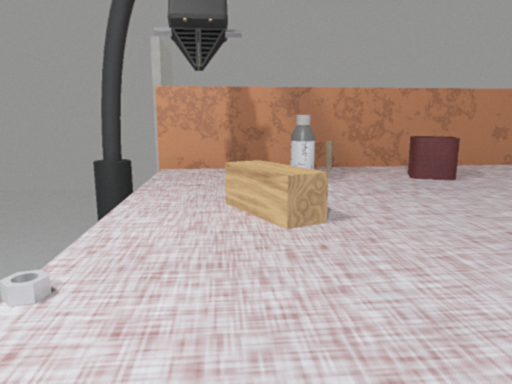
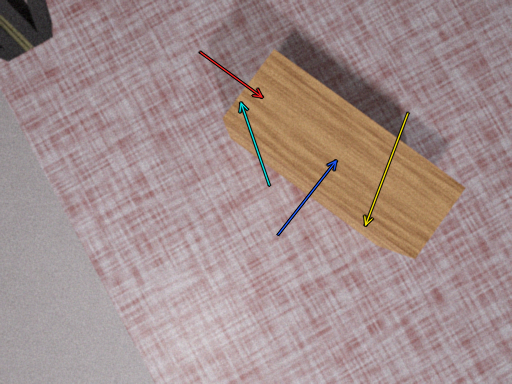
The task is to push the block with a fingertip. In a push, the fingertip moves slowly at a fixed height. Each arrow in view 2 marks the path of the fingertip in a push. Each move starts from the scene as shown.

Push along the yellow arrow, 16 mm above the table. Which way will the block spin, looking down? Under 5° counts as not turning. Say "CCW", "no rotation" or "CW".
CW

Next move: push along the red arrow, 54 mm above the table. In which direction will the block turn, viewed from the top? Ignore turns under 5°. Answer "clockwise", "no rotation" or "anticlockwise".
no rotation
